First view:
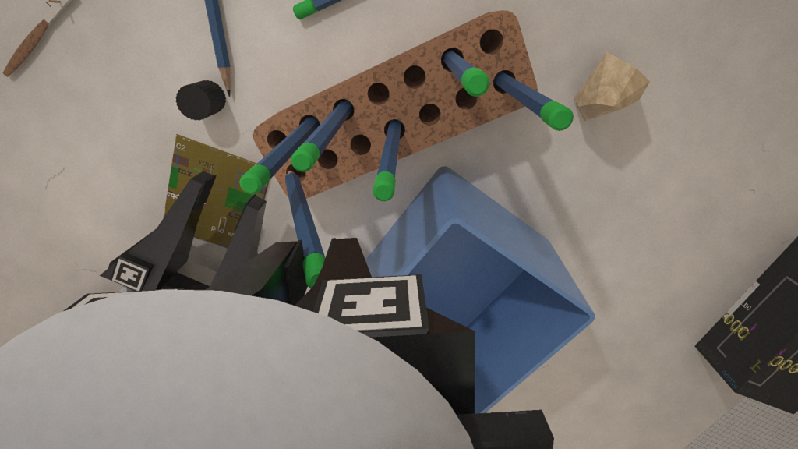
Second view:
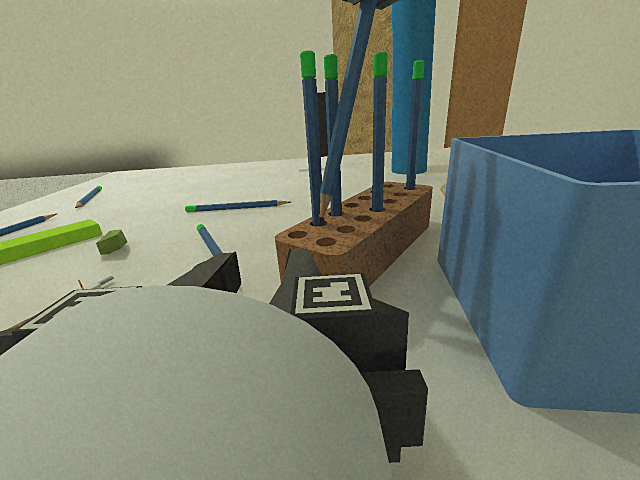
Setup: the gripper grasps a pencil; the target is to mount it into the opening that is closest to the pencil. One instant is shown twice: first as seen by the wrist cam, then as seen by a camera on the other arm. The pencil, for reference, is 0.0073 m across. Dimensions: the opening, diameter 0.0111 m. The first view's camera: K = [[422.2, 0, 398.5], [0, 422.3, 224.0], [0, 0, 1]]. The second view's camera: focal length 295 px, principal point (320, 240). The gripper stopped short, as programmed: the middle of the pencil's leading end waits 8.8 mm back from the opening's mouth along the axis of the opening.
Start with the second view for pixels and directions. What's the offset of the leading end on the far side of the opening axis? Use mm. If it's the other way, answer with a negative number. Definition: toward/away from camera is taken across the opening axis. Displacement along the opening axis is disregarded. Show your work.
The second view: leading end at (320, 224), opening at (326, 241)
The first view: leading end at (289, 170), opening at (296, 173)
Let g be the gap along the axis, d the offset away from the second view's camera, and s the offset to the right in the second view
s ≈ -2.7 mm
In the second view it looks 9.4 mm out along the axis: 0.91 g + 0.42 d = 9.4
In the first view it looks 1.0 mm out along the axis: 0.41 g - 0.89 d - 0.18 s = 1.0
Solving: g = 8.7 mm, d = 3.4 mm
Answer: 3.4
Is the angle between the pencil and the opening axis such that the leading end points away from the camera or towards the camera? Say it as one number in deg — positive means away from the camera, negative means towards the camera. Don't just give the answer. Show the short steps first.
If it were straight, the pencil would be seen about 69° from end-on
It's seen about 80° from end-on
Its rear end leans 80 - 69 = 11° away from the camera, so its leading end points towards the camera
Answer: -11
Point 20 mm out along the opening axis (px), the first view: (286, 185)
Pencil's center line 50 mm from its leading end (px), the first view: (298, 201)
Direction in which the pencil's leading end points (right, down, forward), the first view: [-0.30, -0.38, 0.88]
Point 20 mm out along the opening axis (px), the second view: (324, 205)
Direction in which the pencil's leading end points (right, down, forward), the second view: [-0.21, 0.95, 0.22]
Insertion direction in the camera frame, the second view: [0.06, 0.91, 0.41]
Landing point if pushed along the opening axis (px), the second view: (321, 239)
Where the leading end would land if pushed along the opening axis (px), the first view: (293, 165)
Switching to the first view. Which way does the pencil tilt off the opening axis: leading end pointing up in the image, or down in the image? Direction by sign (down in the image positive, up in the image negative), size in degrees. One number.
2
